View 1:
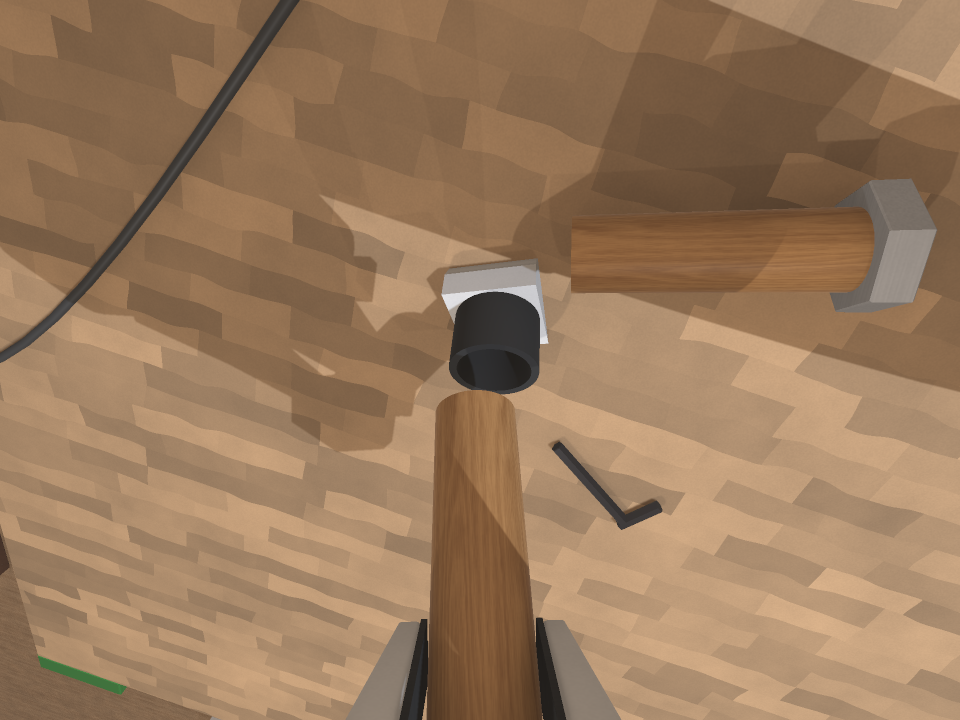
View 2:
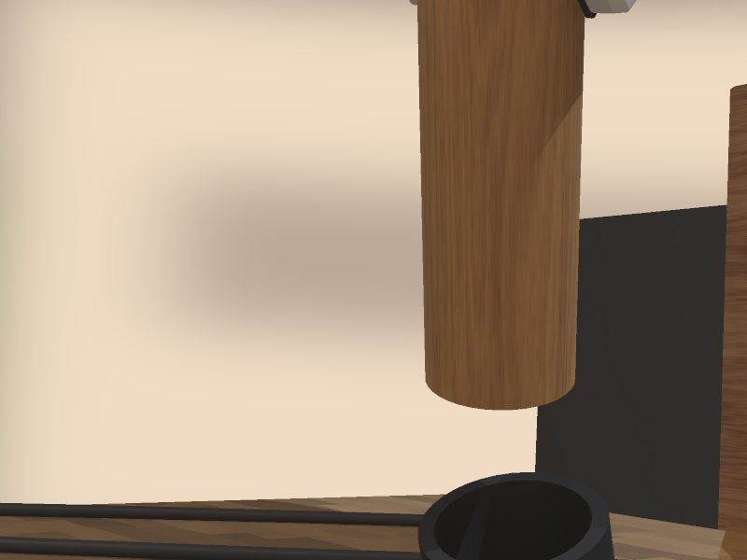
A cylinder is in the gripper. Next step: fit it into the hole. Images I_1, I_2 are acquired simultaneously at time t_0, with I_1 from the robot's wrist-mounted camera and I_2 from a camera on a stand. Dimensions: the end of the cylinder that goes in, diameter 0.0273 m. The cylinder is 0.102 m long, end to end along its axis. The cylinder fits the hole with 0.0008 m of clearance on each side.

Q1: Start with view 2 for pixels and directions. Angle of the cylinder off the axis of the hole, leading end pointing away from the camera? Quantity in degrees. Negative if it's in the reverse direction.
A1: 0

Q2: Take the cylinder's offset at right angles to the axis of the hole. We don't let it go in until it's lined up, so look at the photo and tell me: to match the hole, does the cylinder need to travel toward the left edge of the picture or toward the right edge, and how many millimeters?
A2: Toward the left edge, 1.7 mm

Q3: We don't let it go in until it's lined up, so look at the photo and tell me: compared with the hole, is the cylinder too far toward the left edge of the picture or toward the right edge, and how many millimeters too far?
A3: Toward the right edge, 1.7 mm

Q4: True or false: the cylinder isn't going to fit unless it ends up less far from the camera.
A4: True

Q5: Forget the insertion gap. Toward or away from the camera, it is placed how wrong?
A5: Too far away from the camera

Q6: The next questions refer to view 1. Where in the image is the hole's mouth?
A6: (493, 371)

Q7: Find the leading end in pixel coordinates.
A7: (475, 413)

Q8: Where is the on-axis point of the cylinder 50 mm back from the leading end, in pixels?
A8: (479, 562)

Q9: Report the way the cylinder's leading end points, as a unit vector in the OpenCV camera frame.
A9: [-0.03, -0.77, 0.64]

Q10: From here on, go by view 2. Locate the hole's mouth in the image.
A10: (512, 521)

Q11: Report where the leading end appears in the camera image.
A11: (499, 376)

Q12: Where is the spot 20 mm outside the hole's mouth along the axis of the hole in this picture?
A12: (497, 425)

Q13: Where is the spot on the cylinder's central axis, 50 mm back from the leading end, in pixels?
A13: (500, 106)

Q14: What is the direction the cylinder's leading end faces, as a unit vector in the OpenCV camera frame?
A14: [0.03, 0.93, 0.36]

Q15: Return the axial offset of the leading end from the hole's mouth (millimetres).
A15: 24.2 mm

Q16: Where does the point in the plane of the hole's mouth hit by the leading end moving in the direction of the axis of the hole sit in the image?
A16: (516, 490)

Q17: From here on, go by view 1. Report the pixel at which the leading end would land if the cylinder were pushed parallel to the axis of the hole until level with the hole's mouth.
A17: (480, 356)

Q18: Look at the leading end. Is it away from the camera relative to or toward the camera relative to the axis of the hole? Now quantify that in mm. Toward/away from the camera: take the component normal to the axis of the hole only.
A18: Toward, 9.3 mm

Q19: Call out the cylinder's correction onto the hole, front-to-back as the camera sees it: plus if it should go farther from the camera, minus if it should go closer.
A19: +9.3 mm

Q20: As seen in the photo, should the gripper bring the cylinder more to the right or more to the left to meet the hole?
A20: It should bring it more to the right.

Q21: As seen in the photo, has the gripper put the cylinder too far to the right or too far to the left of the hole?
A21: It has put it too far to the left.
